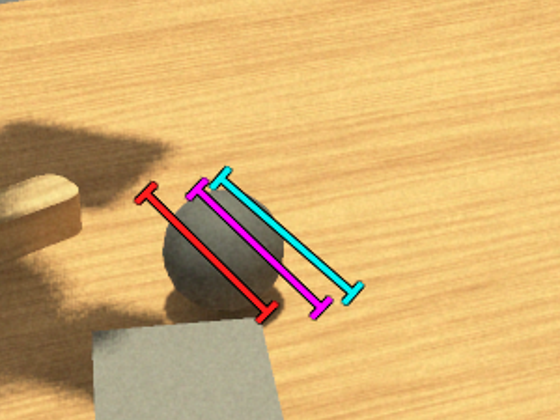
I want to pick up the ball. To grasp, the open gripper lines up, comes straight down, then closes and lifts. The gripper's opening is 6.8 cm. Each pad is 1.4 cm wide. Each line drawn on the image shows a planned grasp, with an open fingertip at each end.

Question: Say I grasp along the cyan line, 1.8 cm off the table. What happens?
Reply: It slips out of the fingers as they lift.
